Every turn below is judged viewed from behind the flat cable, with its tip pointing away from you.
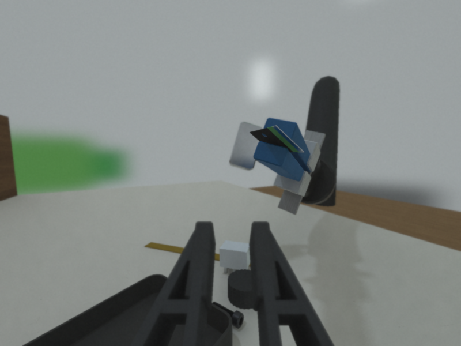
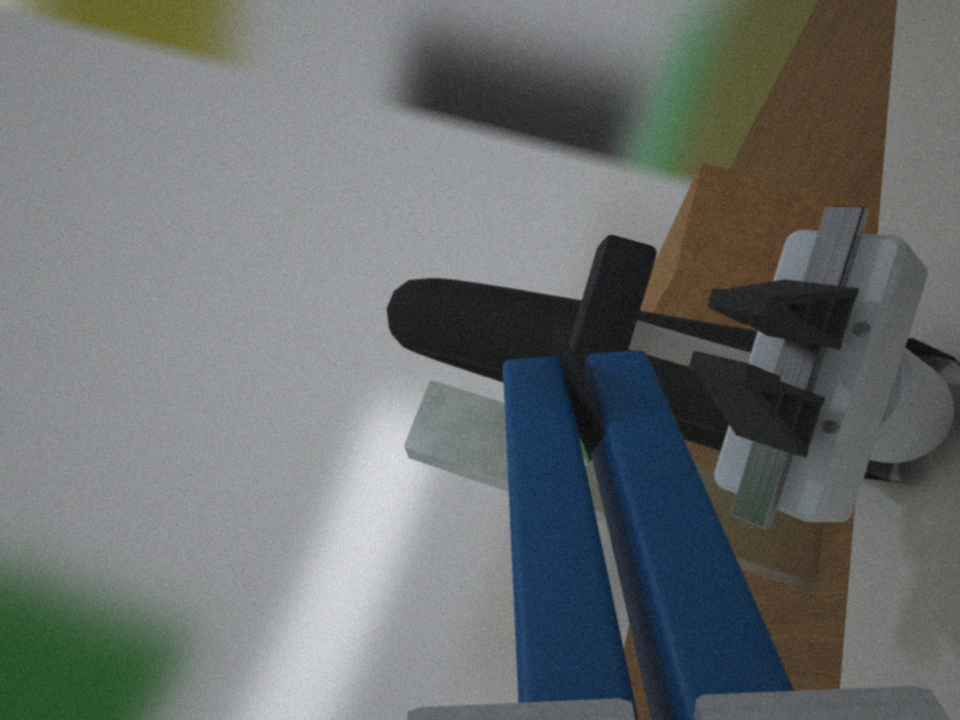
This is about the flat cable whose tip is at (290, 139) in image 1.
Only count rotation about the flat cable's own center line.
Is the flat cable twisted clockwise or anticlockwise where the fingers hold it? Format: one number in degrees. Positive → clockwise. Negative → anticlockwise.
-16

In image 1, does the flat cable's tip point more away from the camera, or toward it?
toward

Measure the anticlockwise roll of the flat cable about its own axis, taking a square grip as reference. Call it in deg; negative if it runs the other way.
16
